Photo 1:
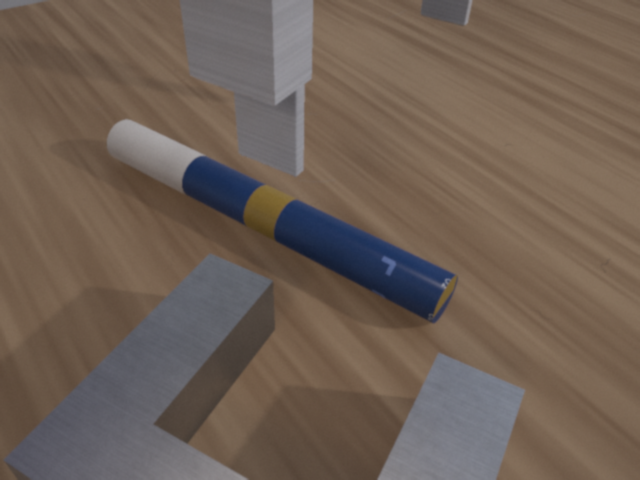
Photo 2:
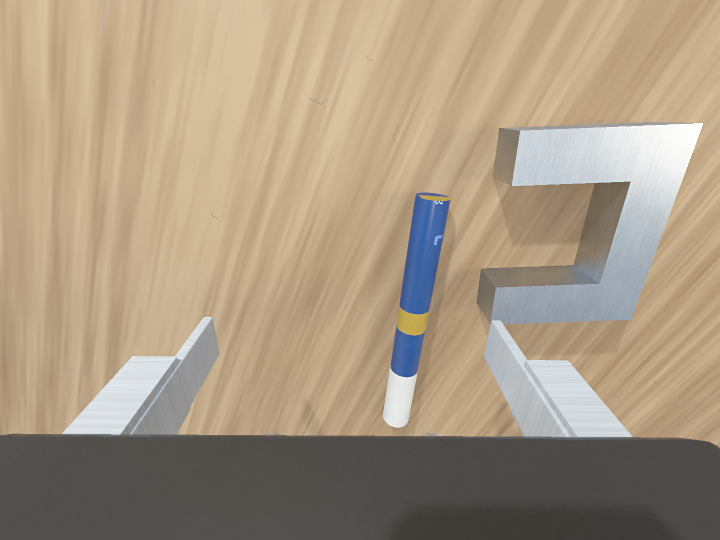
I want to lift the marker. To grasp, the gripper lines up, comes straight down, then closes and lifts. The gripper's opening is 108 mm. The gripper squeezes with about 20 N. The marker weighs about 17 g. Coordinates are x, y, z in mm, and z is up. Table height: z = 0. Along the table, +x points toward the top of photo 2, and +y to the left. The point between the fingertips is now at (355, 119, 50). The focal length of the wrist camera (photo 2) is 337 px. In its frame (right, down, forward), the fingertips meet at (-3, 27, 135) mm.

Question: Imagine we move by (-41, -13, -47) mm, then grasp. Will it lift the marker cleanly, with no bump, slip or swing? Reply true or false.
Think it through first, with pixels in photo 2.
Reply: Open fingertips: (283, 343) and (469, 345)
Their height above the table: 3 mm
Way in: clear.
The fingers overlap it by 13 mm from their tips.
Width at the pads: 18 mm
Once gripped, the pads press on it head-on.
Weight: about 17 g
Center of mass: (411, 325), 18 mm horizontally from the middle of where it's gripped
The pads can hold that.
Answer: true

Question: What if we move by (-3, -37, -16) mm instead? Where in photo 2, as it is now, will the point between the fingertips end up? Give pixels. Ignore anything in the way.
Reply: (434, 320)

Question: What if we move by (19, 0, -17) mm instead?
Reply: (353, 275)

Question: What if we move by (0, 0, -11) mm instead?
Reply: (353, 320)

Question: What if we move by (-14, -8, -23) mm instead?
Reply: (371, 332)

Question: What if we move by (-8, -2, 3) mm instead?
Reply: (357, 358)

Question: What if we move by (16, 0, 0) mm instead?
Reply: (352, 302)

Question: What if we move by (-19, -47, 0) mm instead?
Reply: (462, 372)
